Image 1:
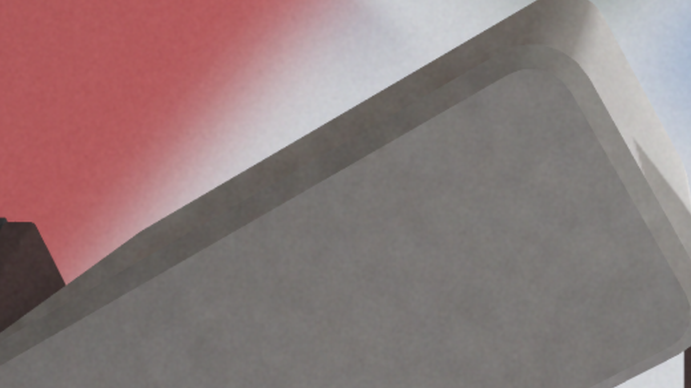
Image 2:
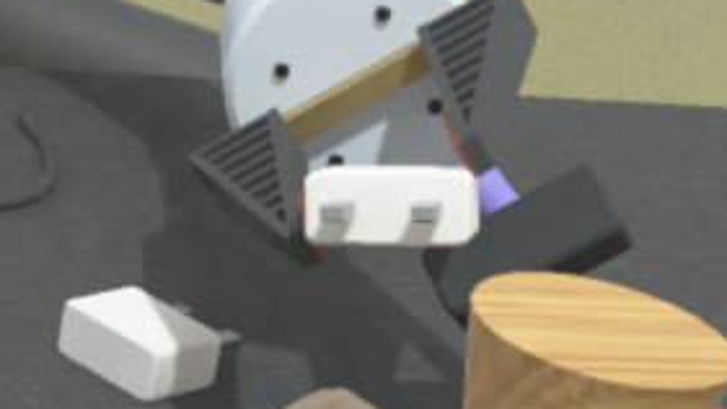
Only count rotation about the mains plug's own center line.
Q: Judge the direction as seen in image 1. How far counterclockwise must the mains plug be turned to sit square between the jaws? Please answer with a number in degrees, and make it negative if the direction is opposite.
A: -28
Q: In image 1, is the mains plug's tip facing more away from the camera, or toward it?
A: Away
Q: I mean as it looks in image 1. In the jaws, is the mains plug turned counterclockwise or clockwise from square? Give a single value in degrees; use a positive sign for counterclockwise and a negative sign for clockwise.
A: 28
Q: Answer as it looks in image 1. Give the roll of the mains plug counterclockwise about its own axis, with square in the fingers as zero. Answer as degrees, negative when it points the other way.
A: 28
